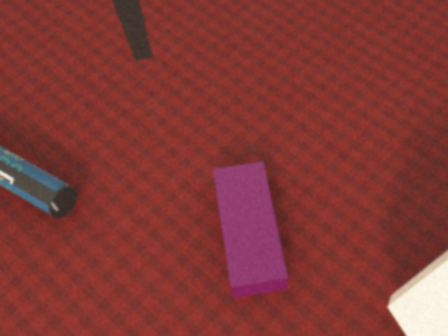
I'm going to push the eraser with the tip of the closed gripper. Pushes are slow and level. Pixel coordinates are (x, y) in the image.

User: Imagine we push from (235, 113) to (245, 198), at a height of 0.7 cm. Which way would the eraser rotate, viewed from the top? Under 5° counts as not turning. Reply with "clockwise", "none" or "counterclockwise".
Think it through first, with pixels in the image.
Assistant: In the image, it goes mostly down.
The center of mass is at (248, 227).
The push's line passes through the center of mass.
Pushing down, through the center of mass, slides it with almost no turn.
Answer: none
